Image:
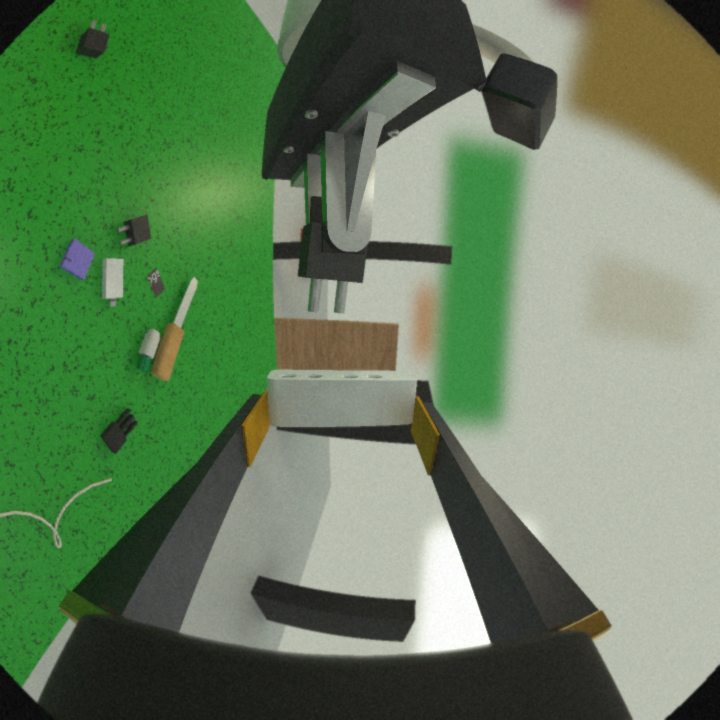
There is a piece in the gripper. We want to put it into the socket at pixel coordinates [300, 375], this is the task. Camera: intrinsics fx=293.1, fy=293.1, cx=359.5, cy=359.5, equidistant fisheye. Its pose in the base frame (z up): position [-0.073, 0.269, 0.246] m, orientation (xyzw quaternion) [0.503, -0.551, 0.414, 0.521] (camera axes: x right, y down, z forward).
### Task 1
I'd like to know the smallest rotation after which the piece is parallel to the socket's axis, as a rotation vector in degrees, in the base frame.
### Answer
[0, 5, -7]

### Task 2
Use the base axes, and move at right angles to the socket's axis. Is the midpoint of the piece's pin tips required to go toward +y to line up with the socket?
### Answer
No

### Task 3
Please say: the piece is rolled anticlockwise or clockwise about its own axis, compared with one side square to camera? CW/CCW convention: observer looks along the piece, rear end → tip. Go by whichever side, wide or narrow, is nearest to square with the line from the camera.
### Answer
Anticlockwise

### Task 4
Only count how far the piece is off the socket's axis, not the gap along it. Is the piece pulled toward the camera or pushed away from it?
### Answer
pulled

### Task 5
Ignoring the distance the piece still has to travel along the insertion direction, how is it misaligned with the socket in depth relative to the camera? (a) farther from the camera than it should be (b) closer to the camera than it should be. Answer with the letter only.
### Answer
b

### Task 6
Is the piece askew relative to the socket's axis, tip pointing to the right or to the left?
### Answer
Left

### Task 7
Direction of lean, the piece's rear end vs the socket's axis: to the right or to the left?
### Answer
Right

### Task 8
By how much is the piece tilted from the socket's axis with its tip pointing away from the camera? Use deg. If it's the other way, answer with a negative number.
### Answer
+8

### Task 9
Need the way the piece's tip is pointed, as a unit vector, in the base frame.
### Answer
[-0.99, -0.11, -0.09]

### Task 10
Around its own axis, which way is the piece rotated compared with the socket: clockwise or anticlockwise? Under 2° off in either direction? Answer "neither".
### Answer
Anticlockwise
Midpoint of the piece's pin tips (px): (326, 312)
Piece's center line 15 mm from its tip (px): (330, 277)
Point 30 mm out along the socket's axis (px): (302, 310)
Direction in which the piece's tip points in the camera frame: [-0.12, 0.95, 0.28]
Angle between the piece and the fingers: 7°
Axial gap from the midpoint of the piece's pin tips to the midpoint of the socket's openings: 29.8 mm
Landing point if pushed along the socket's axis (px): (324, 379)
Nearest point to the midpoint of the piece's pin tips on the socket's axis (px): (302, 311)
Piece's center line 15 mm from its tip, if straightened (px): (327, 277)
